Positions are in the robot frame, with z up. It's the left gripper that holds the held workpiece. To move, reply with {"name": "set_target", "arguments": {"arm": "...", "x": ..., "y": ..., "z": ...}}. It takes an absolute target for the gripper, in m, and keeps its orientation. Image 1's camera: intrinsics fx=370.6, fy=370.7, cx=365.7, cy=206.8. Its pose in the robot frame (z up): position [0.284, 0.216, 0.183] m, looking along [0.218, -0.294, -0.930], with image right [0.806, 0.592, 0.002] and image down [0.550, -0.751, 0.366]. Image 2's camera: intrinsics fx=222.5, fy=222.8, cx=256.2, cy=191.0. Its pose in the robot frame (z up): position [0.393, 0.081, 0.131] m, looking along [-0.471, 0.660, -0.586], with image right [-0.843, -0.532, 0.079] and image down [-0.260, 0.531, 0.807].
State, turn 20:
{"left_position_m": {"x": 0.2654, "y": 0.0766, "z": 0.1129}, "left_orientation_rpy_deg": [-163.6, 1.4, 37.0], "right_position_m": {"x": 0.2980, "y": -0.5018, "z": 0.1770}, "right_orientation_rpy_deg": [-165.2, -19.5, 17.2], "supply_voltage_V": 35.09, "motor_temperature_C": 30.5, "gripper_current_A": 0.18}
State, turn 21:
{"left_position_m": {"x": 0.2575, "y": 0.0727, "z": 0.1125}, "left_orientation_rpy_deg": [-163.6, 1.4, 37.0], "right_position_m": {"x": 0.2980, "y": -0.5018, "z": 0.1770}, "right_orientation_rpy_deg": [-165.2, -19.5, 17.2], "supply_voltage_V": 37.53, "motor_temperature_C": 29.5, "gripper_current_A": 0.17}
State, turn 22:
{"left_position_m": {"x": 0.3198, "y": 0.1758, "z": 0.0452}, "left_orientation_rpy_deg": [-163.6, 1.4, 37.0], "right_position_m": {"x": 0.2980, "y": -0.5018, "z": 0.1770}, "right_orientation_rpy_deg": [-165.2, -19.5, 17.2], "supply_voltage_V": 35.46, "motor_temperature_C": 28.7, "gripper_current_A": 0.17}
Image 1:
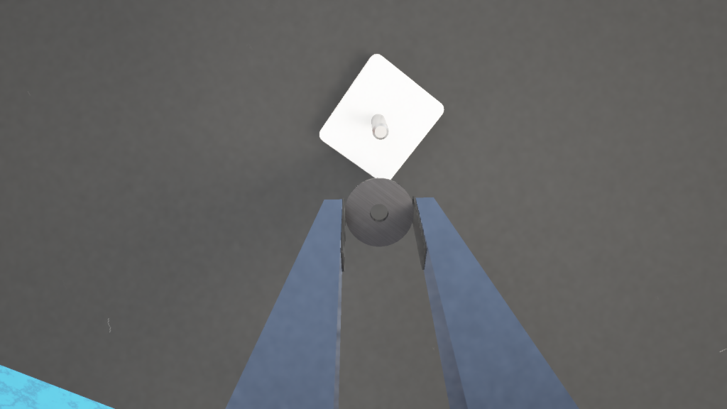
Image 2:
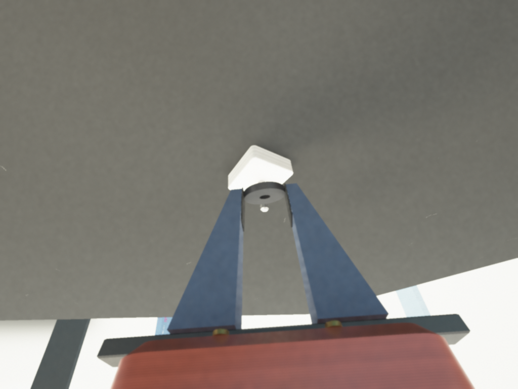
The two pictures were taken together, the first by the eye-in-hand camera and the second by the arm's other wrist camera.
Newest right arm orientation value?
[-165.2, -19.5, 17.2]
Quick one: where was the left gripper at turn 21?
{"x": 0.2575, "y": 0.0727, "z": 0.1125}
